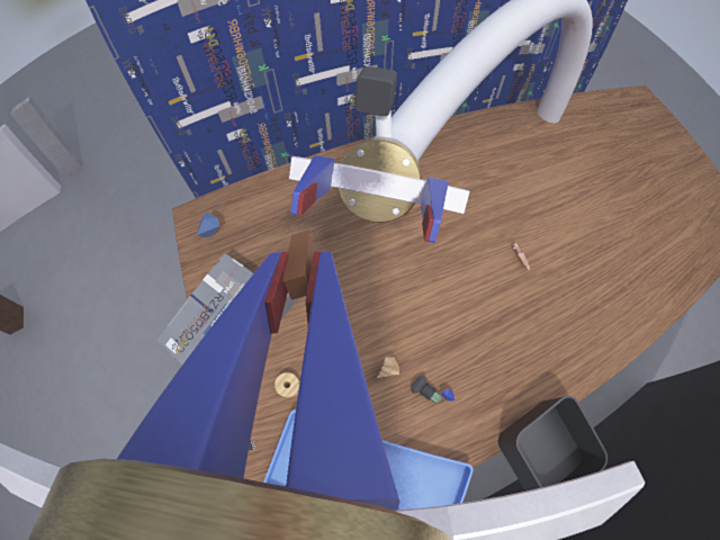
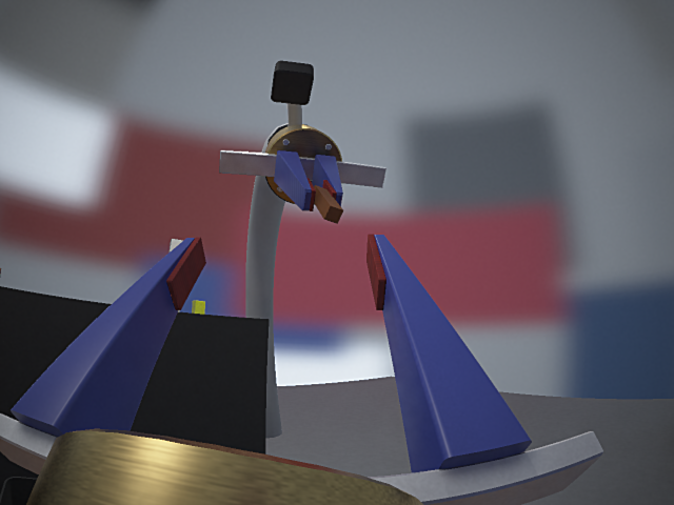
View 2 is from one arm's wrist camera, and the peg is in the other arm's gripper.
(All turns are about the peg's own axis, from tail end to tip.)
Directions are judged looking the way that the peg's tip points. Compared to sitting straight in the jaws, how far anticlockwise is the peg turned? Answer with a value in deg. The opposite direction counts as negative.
15.6
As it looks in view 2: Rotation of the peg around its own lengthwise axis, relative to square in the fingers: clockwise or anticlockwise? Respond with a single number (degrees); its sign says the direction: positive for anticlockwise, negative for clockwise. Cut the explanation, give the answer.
-15.6
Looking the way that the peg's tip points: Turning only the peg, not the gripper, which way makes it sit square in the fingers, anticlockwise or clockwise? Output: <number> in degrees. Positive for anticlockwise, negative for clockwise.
-15.6
